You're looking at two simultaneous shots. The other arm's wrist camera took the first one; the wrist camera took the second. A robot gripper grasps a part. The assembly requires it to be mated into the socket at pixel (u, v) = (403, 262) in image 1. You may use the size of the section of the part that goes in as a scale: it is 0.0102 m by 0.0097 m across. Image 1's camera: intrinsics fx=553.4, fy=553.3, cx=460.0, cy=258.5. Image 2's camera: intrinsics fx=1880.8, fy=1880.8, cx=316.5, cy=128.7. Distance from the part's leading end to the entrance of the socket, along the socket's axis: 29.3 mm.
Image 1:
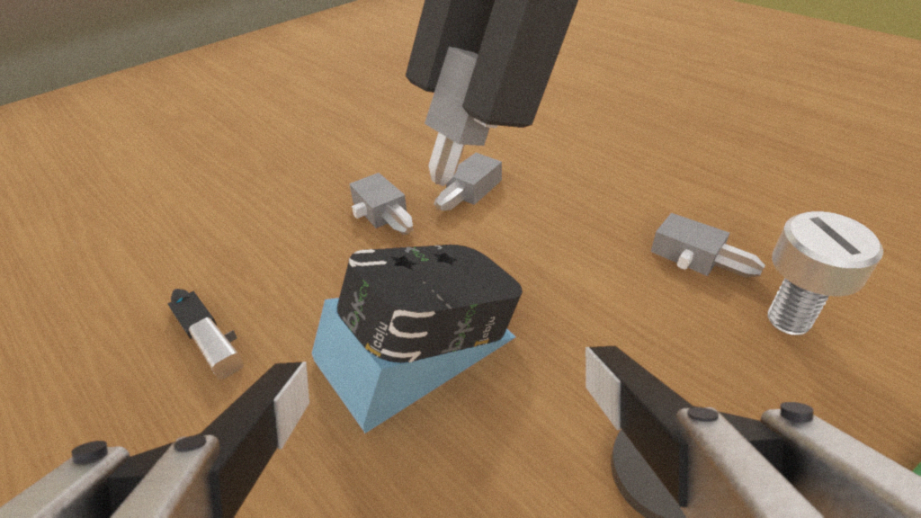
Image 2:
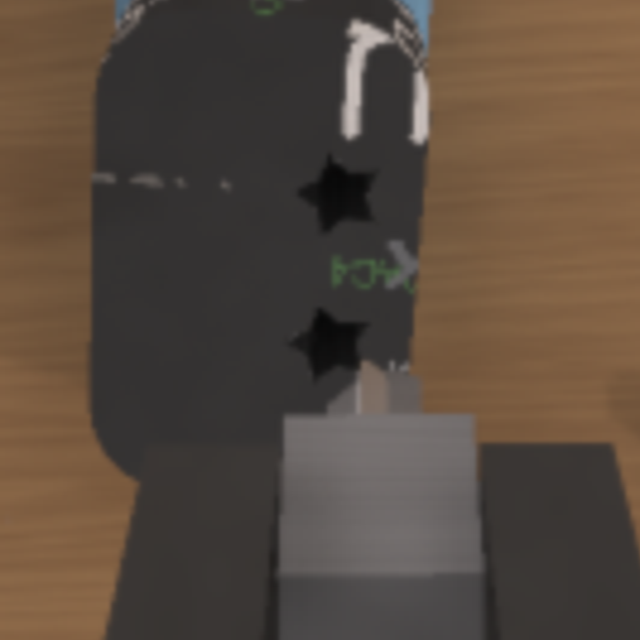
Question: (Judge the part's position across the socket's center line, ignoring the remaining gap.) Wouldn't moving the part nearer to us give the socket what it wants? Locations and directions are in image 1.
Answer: Yes
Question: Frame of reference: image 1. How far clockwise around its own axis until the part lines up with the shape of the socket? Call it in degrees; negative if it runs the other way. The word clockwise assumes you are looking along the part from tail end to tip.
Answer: 4
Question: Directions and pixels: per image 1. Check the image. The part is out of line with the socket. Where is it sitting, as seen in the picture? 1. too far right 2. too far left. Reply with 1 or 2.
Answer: 1
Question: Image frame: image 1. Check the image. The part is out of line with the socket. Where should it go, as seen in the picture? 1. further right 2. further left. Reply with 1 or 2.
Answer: 2
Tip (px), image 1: (438, 183)
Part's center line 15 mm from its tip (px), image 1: (451, 143)
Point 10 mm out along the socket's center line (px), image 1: (411, 238)
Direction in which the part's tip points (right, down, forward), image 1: [-0.31, 0.85, 0.42]
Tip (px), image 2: (378, 383)
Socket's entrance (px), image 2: (339, 195)
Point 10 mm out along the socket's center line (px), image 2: (338, 228)
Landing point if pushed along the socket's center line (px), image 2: (376, 269)
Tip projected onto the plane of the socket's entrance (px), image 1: (416, 253)
